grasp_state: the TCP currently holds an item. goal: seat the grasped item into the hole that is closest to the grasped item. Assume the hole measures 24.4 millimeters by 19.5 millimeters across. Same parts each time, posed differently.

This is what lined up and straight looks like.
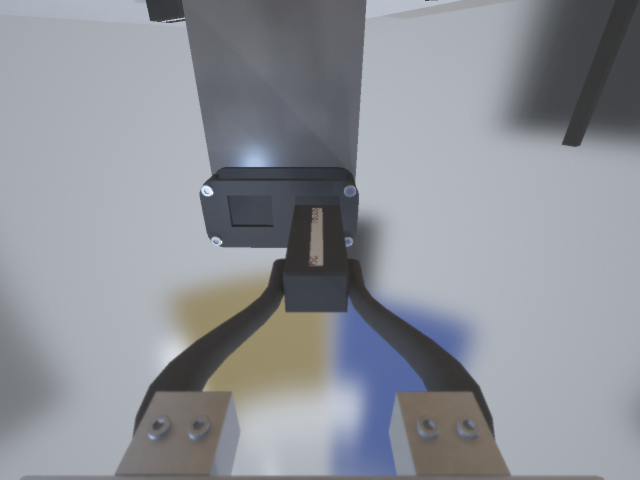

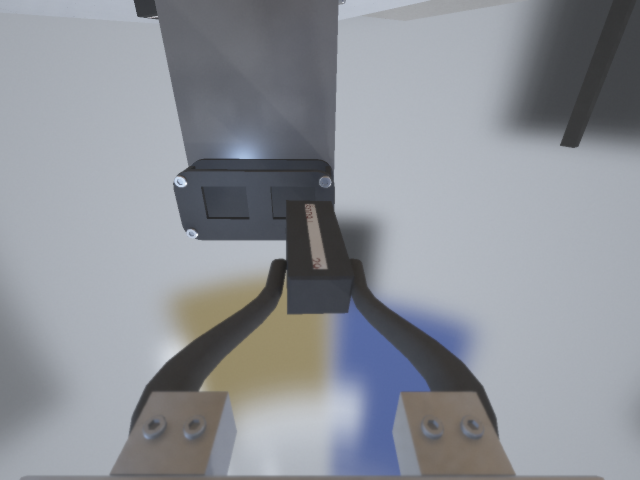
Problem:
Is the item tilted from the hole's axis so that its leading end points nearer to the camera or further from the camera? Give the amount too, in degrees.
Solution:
3.1 degrees nearer

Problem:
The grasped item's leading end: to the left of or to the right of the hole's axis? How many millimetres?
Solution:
9 mm right

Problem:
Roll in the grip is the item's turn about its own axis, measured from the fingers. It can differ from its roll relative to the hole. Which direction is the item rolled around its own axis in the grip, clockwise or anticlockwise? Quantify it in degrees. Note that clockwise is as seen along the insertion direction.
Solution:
4.1 degrees clockwise

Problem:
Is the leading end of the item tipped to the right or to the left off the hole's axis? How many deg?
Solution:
6.4 degrees left

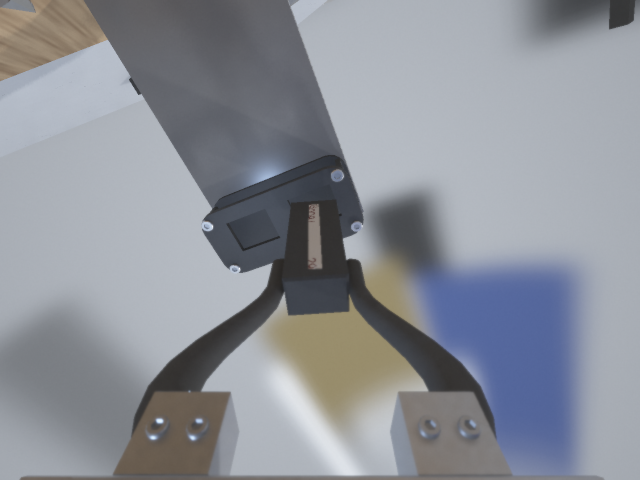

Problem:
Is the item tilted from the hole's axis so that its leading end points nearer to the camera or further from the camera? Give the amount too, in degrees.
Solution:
3.4 degrees nearer

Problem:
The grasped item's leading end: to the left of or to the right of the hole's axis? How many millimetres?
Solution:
0 mm

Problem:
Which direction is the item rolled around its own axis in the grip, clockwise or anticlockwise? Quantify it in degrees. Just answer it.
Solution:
3.9 degrees anticlockwise

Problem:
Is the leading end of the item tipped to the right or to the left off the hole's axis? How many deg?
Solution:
1.6 degrees left

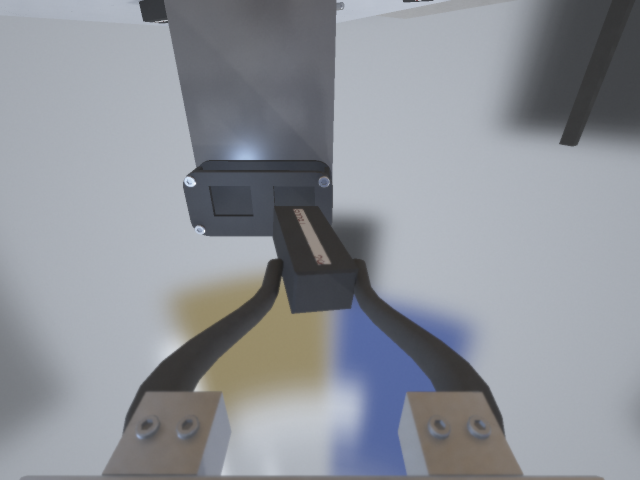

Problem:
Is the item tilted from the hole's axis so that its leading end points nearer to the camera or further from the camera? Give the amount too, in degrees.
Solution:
3.3 degrees further

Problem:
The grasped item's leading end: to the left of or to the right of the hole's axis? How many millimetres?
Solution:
2 mm right

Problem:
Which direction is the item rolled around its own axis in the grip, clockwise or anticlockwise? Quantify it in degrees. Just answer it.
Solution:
5.9 degrees clockwise

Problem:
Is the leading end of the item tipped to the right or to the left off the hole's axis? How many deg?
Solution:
13.7 degrees left

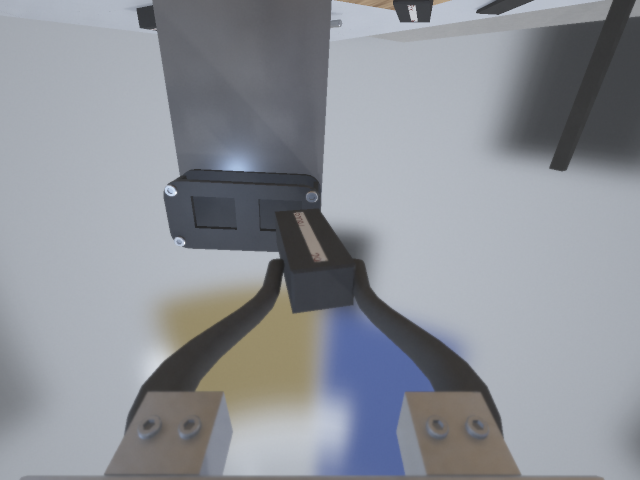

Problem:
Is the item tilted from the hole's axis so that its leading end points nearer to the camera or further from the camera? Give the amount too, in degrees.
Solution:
4.6 degrees further

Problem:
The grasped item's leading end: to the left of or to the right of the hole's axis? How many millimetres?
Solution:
10 mm right

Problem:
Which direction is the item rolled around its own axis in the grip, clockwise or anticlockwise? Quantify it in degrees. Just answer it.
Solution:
0.2 degrees anticlockwise

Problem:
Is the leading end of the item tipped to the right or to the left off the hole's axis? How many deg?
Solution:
11.7 degrees left

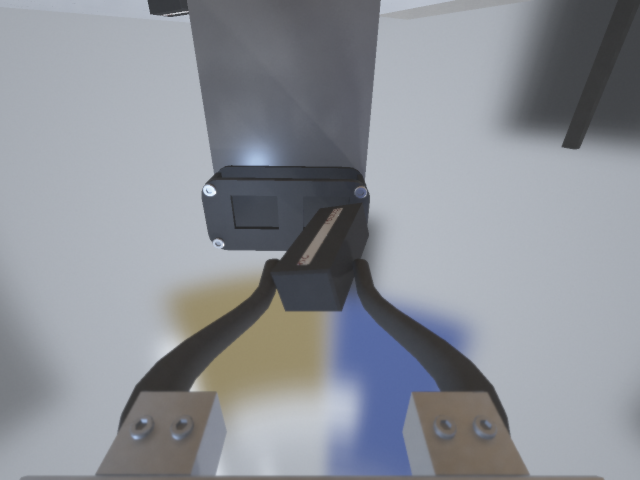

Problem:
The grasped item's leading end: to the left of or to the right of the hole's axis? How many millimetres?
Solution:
10 mm right

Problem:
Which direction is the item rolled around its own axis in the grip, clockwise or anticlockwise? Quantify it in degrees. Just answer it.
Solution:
15.4 degrees anticlockwise

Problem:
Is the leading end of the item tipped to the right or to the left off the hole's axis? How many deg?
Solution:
17.3 degrees right

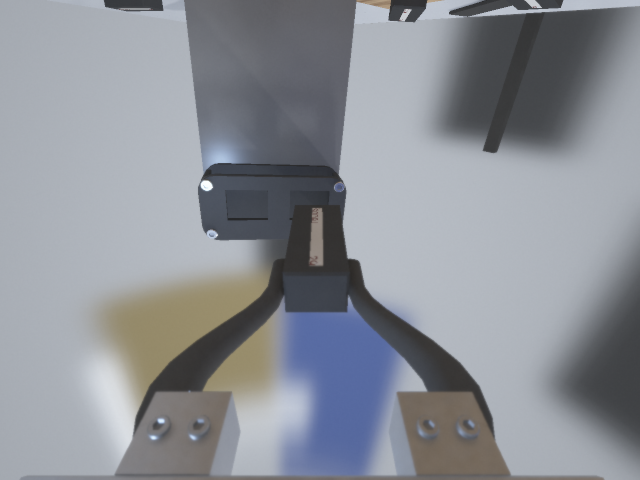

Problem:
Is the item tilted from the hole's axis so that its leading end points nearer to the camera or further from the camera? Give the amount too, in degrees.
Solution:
3.3 degrees further

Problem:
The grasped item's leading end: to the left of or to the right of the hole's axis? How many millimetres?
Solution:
2 mm right

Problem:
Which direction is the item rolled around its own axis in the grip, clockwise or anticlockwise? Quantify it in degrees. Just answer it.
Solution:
0.0 degrees

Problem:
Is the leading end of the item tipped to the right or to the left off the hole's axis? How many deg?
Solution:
9.0 degrees right

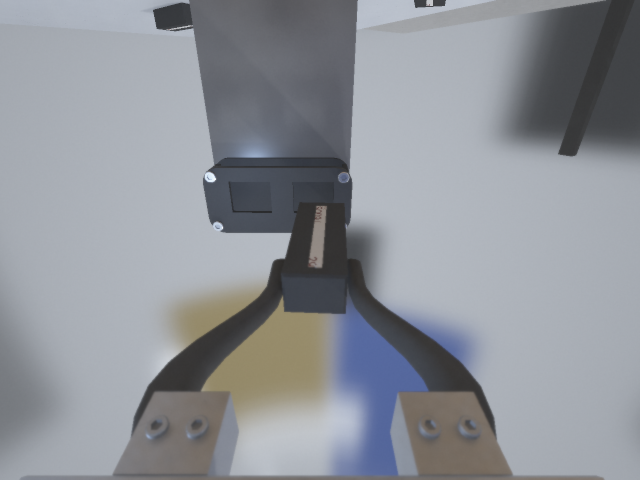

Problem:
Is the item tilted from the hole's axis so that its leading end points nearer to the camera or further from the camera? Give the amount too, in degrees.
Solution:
3.9 degrees nearer

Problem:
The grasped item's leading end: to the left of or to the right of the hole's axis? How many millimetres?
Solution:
5 mm right

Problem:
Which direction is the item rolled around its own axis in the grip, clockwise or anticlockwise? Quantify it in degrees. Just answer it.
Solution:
0.1 degrees anticlockwise

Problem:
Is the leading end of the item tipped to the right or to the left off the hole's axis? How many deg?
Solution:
2.8 degrees right
